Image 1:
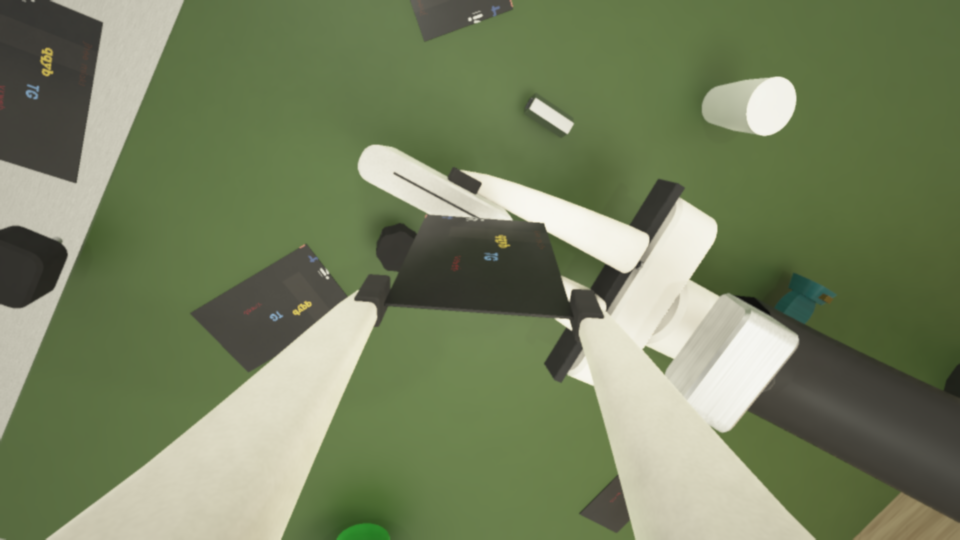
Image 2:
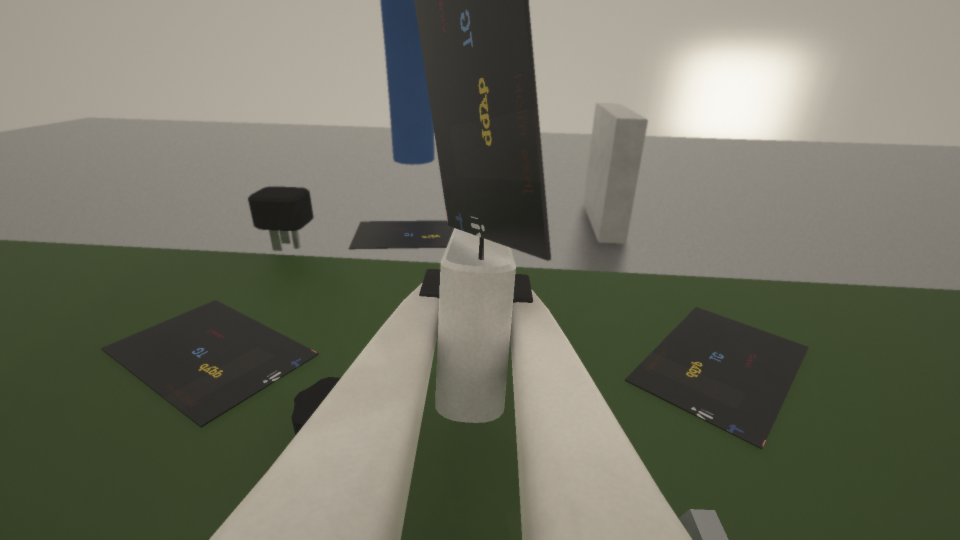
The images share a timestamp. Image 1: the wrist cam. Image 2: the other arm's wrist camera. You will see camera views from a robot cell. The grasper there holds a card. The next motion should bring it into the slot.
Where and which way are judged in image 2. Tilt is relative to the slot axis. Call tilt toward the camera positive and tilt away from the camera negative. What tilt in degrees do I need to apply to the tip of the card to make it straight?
+2.0°

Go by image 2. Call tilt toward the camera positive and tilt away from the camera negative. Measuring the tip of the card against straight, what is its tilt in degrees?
-2.0°

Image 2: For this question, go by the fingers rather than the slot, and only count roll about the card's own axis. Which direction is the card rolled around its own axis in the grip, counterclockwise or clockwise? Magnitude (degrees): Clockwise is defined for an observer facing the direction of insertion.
0.0°

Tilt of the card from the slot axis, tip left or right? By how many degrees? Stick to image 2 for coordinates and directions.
10.7° right

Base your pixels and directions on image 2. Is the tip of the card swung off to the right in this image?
Yes.

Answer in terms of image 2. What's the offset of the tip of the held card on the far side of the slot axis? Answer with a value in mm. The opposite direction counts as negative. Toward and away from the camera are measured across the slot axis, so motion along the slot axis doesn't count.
-19

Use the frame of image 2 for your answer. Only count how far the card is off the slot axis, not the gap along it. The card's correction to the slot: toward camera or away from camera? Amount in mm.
Away from camera, 19 mm.

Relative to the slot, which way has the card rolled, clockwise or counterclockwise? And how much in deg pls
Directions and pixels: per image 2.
24.8° counterclockwise
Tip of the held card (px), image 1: [485, 219]
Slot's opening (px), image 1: [446, 201]
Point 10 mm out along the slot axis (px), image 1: [445, 203]
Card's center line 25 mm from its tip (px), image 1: [484, 237]
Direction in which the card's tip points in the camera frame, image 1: [0.03, -0.41, 0.91]
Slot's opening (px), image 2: [481, 237]
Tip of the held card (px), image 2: [488, 239]
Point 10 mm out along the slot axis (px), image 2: [484, 202]
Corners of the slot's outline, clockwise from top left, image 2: [480, 223], [484, 223], [483, 258], [478, 258]
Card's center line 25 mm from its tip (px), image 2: [475, 132]
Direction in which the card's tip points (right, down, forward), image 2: [0.13, 0.95, 0.28]
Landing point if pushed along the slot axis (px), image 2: [487, 252]
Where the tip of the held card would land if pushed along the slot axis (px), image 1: [485, 218]

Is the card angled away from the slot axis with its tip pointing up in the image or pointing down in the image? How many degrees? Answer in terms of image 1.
10.3° up

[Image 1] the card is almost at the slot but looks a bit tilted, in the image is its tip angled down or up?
its tip is angled up.
